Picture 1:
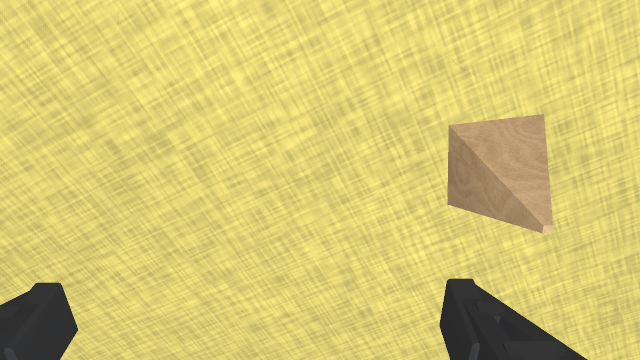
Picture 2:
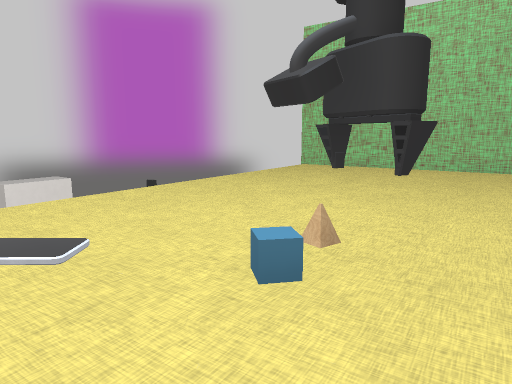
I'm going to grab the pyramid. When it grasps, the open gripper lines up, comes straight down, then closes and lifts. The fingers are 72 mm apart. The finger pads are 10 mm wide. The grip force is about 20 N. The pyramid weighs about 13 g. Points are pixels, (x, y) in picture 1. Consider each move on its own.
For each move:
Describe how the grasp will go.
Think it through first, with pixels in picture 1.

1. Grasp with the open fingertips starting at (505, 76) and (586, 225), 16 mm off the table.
Way in: clear.
The fingers overlap it by 11 mm from their tips.
They meet a corner or a slope.
That's too steep for friction to hold.
Answer: It slips out as the fingers close.

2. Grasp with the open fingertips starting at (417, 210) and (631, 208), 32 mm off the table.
Way in: clear.
The fingers overlap it by 15 mm from their tips.
Width at the pads: 13 mm
Once gripped, the pads press on it about 20° from head-on.
Weight: about 13 g
Center of mass: (505, 176), 2 mm horizontally from the middle of where it's gripped
The pads can hold that.
Answer: It's held firmly, and lifts cleanly.
